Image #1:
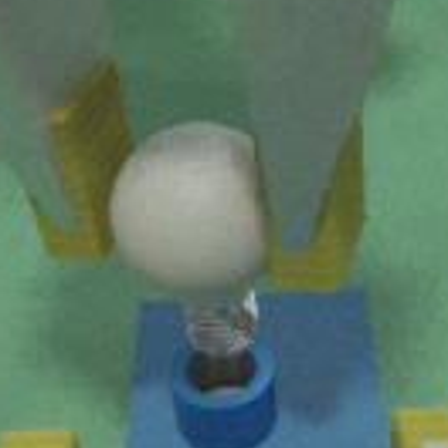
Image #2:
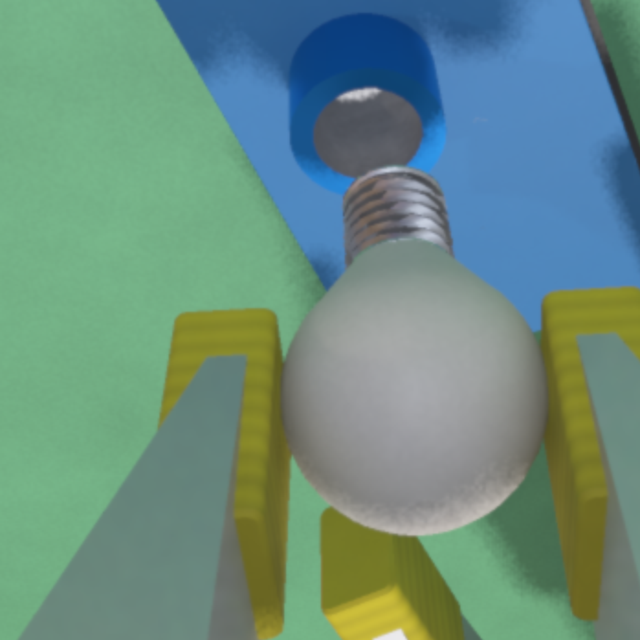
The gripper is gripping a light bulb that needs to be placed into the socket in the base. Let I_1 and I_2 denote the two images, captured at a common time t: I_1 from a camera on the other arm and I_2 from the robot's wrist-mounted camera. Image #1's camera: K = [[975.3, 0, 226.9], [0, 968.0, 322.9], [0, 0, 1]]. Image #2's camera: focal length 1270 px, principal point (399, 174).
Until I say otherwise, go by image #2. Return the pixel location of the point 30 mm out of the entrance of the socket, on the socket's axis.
(383, 304)
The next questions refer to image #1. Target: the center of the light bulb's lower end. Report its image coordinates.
(224, 331)
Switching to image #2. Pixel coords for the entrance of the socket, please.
(368, 135)
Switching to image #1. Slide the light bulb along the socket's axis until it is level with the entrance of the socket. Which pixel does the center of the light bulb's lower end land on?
(229, 376)
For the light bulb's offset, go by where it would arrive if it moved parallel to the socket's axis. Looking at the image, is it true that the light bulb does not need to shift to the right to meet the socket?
Yes
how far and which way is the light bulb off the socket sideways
1.4 mm right
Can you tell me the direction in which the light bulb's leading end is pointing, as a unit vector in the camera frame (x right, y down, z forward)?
[0.12, 0.64, 0.76]
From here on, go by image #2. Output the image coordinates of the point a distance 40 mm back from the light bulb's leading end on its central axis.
(426, 508)
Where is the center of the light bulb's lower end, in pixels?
(393, 200)
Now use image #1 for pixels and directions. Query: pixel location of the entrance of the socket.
(220, 368)
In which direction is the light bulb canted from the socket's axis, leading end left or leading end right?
Right
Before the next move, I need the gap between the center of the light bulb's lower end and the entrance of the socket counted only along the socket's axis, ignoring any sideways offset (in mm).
11.3 mm
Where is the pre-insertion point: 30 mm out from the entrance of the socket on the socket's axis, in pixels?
(203, 237)
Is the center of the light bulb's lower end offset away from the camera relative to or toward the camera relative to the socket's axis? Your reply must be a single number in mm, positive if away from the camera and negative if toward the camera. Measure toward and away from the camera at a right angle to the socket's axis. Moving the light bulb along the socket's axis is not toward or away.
-2.2
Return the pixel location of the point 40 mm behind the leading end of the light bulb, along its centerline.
(186, 146)
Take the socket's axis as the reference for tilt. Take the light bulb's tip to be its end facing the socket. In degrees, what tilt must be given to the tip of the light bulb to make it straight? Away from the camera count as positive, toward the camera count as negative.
-6.1°
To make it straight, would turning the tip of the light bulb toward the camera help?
Yes
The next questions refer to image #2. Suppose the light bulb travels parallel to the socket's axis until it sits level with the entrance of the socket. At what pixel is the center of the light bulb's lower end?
(386, 143)
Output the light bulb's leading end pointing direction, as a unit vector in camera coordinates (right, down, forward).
[-0.08, -0.68, 0.73]
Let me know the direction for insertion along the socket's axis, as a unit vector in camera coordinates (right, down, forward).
[-0.07, -0.59, 0.80]
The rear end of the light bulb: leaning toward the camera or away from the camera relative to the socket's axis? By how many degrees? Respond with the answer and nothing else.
Away, 6.6°
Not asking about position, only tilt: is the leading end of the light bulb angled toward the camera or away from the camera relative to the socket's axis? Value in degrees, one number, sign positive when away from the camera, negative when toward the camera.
-6.6
